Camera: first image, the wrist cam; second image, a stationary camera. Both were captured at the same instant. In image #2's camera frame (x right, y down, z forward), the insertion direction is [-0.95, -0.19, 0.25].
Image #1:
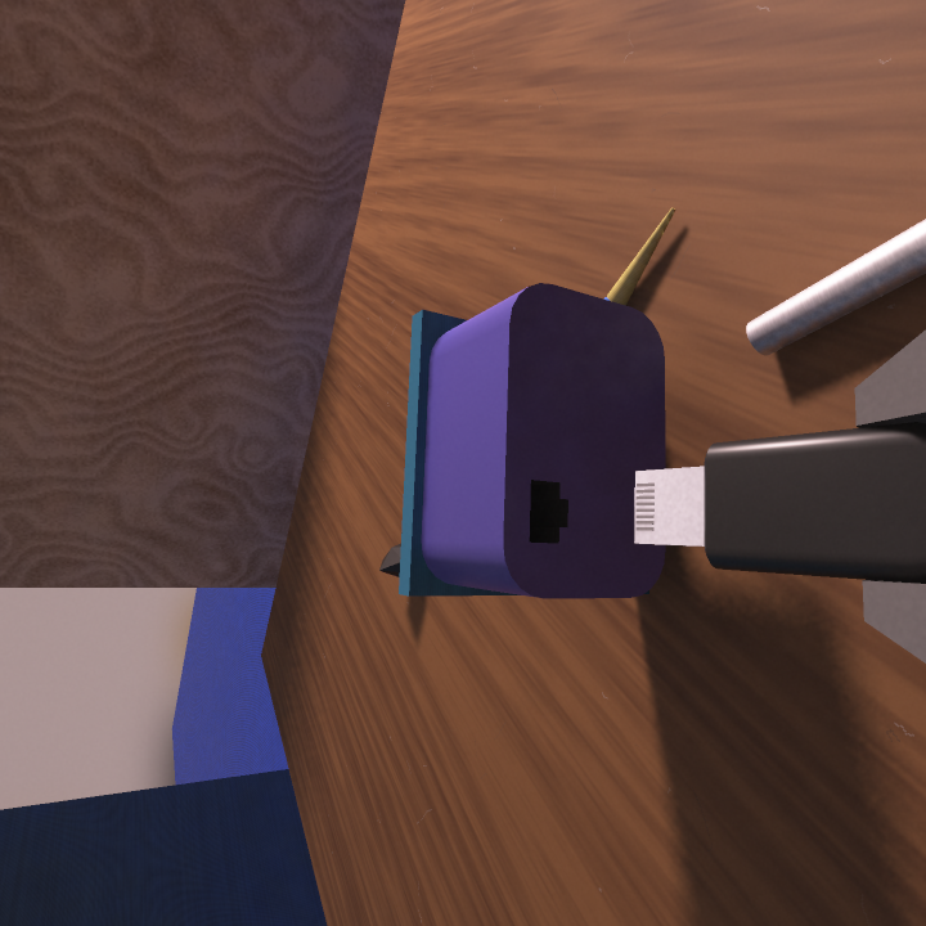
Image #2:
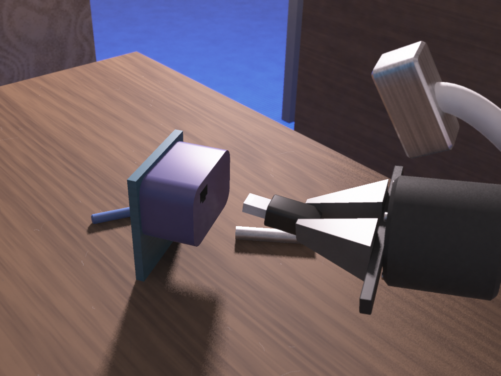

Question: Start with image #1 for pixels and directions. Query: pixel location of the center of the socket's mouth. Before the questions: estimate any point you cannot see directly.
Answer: (545, 511)
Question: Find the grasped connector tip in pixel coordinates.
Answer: (646, 508)
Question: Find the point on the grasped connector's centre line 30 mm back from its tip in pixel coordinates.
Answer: (842, 505)
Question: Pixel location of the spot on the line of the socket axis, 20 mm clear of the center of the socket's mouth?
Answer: (615, 509)
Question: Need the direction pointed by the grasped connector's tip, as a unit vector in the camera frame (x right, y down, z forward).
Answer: [-0.59, 0.07, 0.81]
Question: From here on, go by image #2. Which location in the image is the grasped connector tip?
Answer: (245, 202)
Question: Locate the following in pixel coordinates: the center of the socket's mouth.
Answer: (203, 193)
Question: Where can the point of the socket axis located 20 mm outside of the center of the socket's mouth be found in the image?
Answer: (234, 199)
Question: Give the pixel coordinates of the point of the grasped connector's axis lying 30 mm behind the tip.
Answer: (292, 216)
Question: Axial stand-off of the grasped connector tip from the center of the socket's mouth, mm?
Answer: 27.4 mm
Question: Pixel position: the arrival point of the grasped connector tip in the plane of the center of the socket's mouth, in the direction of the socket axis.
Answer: (203, 193)
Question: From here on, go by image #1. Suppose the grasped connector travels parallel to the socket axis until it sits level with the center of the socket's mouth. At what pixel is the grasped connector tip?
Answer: (544, 512)
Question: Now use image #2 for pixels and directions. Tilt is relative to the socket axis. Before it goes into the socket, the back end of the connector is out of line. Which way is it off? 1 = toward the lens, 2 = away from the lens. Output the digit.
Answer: 2
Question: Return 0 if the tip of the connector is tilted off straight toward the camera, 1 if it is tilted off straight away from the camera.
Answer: 0
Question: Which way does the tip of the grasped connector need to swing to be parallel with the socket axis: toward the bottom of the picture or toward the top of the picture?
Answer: Down
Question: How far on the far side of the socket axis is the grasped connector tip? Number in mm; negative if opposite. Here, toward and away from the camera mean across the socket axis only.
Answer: -0.1
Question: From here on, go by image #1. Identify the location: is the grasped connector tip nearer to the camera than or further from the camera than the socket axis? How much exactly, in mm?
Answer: Nearer, 0.1 mm
